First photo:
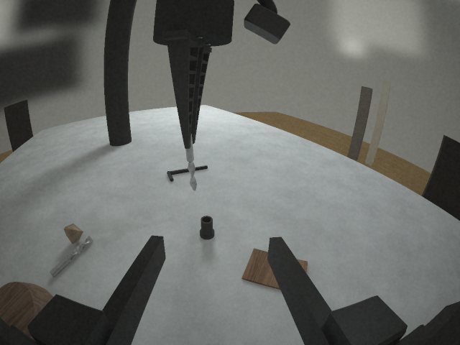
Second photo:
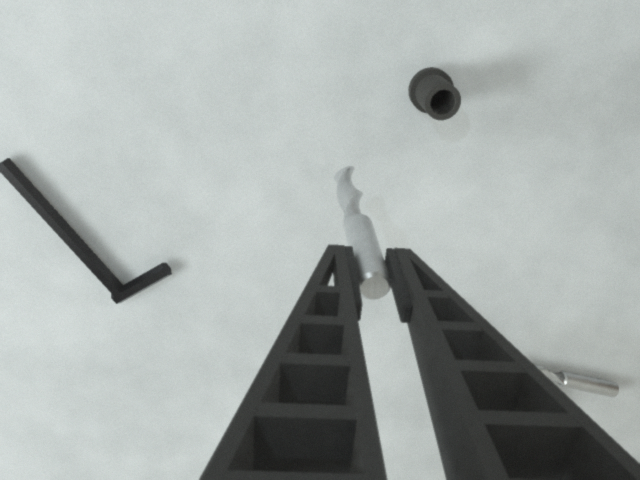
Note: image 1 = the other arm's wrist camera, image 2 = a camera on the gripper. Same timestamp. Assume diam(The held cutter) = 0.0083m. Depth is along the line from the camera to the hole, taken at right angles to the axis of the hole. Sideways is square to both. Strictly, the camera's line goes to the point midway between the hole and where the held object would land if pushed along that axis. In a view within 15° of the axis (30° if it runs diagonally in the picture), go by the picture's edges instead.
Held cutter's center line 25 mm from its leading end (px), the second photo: (352, 205)
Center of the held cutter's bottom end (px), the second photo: (344, 173)
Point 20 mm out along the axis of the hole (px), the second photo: (457, 116)
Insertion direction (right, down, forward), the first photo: [-0.05, 0.89, 0.45]
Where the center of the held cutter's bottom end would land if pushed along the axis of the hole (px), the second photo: (341, 159)
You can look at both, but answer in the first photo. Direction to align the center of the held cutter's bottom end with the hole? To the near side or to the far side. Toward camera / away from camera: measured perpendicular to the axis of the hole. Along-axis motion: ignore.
Near side
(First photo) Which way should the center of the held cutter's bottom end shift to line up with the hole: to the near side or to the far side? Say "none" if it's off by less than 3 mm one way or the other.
Near side
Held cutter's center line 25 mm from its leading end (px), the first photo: (191, 171)
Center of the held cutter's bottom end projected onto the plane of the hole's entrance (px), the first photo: (194, 199)
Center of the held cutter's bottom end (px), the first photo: (194, 189)
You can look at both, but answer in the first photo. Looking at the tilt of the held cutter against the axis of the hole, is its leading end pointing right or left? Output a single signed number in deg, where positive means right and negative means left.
3.8
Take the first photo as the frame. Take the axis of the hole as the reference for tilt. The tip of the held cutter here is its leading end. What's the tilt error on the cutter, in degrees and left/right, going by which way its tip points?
3.8° right
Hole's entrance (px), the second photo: (443, 102)
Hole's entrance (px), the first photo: (206, 219)
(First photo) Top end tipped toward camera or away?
toward
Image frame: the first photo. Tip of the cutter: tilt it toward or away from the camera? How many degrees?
Toward, 1.7°
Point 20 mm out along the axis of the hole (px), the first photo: (206, 204)
